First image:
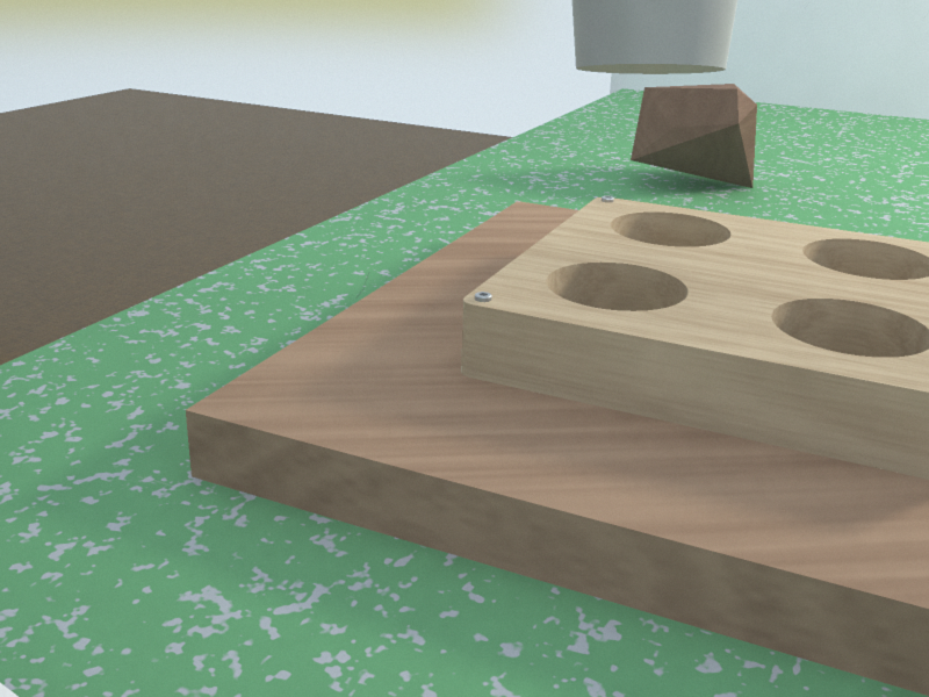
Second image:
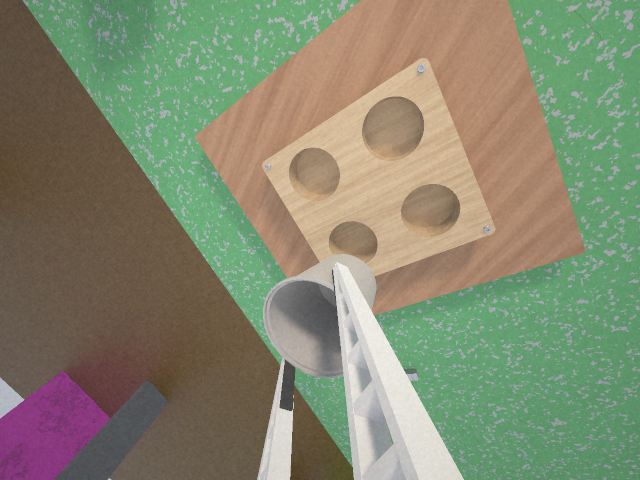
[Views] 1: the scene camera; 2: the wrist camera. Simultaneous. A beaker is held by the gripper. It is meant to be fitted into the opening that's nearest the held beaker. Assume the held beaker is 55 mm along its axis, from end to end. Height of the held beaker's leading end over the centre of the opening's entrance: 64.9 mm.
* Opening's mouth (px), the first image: (616, 285)
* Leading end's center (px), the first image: (649, 69)
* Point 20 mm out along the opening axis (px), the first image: (622, 222)
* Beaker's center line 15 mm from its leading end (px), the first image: (652, 13)
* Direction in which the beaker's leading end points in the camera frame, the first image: [-0.02, 0.98, 0.20]
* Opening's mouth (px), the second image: (352, 244)
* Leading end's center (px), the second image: (345, 283)
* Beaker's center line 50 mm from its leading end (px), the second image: (314, 324)
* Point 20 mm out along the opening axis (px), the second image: (349, 254)
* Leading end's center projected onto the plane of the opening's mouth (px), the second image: (356, 243)
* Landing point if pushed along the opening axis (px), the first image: (627, 287)

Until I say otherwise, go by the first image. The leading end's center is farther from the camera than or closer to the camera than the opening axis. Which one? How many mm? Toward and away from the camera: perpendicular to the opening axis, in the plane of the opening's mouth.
Closer, 1 mm

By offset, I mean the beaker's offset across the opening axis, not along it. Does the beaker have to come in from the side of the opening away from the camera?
No

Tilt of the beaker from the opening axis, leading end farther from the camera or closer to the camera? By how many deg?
Closer, 12 degrees

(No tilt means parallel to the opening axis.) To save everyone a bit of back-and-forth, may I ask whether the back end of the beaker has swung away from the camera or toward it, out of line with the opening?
Away
